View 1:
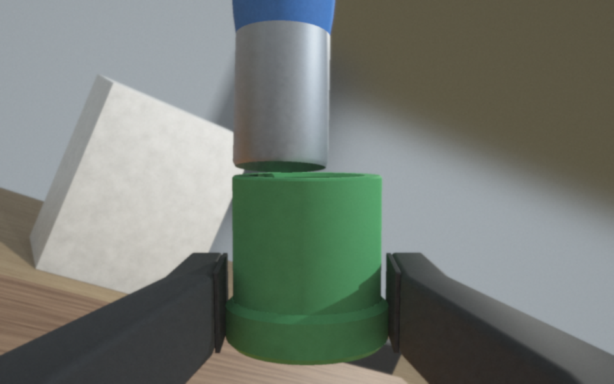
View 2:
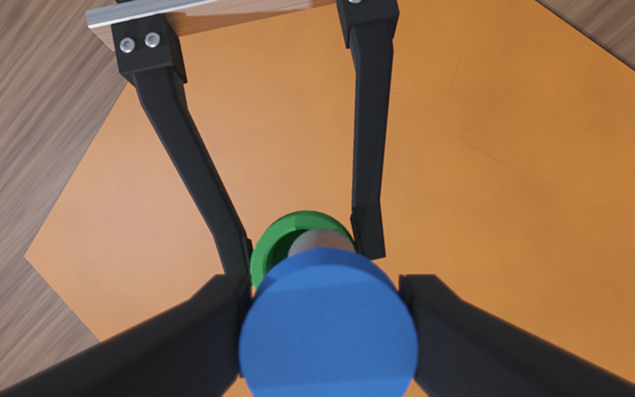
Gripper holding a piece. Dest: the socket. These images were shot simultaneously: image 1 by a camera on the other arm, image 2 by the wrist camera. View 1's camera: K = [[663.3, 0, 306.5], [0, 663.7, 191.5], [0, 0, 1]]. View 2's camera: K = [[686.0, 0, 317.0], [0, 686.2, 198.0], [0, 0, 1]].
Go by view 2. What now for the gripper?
Tilt the piece's rear end 9° up in the image, pivoting on its leading end. Move the piece 5.0 mm left and 2.0 mm down in the image. Then push it straight in.
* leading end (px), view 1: (280, 167)
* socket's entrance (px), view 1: (307, 175)
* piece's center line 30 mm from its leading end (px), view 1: (283, 22)
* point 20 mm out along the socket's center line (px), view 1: (307, 75)
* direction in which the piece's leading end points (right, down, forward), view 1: [-0.01, 1.00, -0.09]
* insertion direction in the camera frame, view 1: [0.00, 1.00, 0.07]
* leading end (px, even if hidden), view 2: (322, 261)
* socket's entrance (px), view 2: (304, 268)
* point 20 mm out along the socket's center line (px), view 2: (301, 273)
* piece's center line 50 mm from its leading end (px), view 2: (325, 314)
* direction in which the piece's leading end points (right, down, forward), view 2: [-0.01, -0.13, 0.99]
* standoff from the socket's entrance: 1.6 mm
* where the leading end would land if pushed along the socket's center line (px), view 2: (322, 261)
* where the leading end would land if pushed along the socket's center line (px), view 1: (280, 175)

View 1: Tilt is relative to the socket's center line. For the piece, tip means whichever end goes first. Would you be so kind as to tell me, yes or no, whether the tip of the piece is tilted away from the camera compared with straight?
No

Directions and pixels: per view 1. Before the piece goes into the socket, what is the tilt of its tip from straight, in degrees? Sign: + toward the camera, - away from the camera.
+9°
